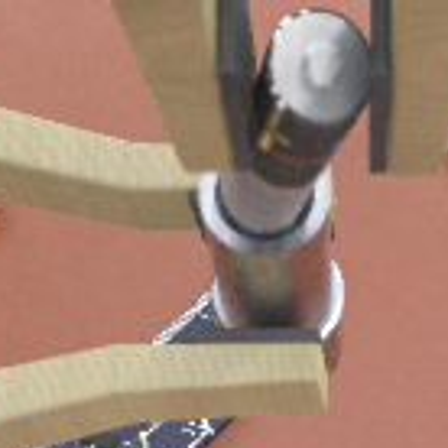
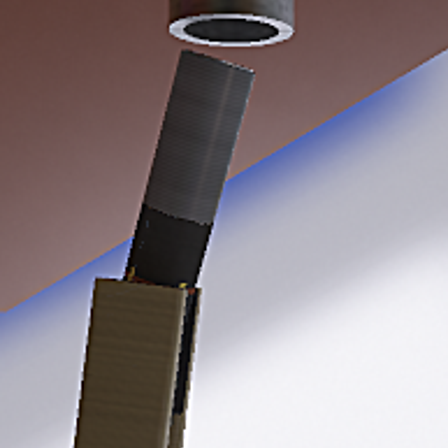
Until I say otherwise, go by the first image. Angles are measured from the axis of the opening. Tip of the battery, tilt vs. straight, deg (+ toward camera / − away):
-18.5°

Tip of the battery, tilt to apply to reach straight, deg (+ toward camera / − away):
18.5°

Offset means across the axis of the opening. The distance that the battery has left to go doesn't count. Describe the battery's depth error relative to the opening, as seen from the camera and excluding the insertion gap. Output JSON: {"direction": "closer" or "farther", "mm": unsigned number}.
{"direction": "closer", "mm": 1.6}

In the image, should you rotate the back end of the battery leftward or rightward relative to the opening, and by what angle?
Leftward, 9.1°

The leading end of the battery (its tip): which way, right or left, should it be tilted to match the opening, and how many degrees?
Right, 9.1°
